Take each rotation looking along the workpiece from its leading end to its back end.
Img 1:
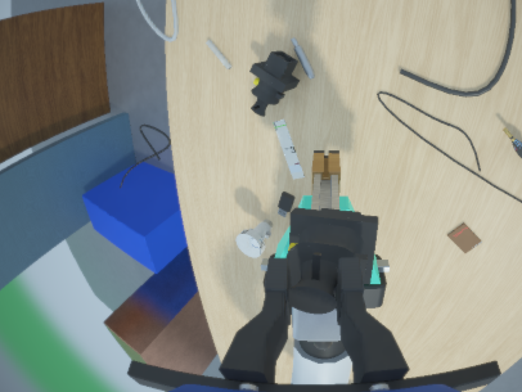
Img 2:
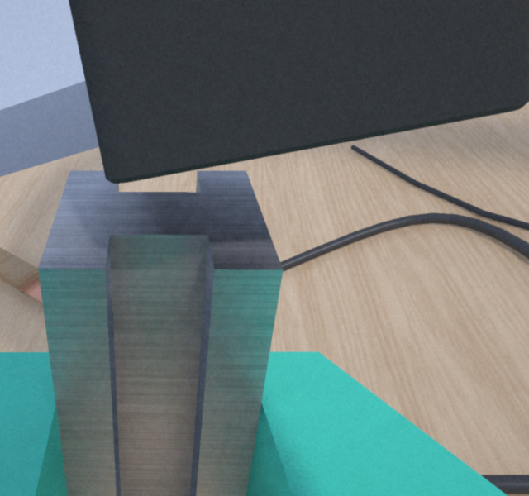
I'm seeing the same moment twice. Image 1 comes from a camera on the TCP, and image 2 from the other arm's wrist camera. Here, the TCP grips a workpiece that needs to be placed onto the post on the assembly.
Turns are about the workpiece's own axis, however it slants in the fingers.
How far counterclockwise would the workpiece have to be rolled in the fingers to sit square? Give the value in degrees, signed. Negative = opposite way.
-2
